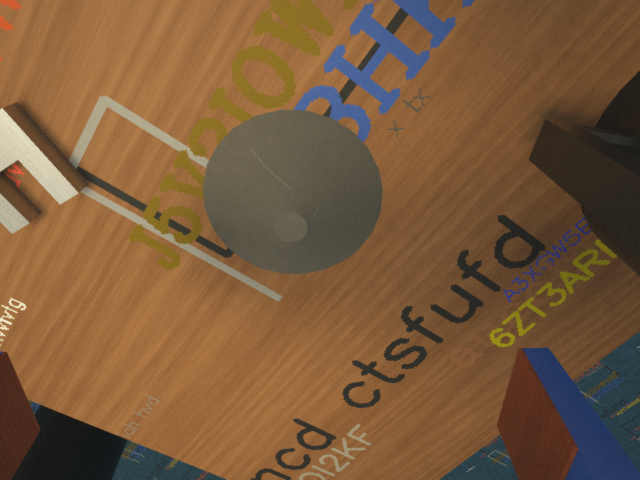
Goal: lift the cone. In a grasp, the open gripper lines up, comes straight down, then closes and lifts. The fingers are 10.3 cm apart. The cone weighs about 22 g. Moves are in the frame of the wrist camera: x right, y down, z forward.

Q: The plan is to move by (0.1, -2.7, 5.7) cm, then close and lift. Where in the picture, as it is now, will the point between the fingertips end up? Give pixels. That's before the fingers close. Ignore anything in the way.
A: (289, 257)

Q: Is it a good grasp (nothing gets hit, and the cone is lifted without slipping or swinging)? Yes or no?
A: No
